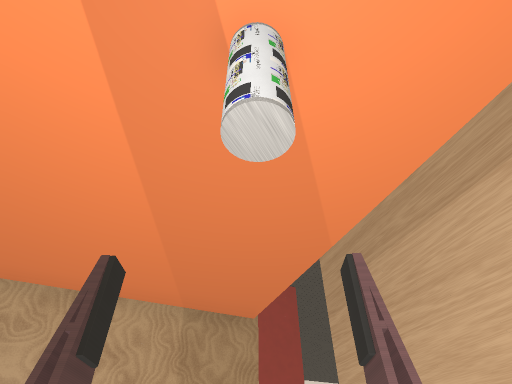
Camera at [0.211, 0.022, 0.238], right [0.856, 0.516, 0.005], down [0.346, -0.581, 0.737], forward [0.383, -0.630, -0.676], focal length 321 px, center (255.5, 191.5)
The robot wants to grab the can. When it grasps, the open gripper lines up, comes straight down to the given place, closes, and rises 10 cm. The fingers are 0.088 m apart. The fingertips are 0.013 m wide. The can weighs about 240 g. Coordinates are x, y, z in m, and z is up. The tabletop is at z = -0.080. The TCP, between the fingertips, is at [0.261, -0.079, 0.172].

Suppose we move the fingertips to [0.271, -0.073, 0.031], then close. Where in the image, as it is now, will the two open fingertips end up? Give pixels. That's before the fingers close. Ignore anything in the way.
[195, 82] and [322, 81]

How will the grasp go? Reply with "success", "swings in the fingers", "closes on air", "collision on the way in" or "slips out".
slips out
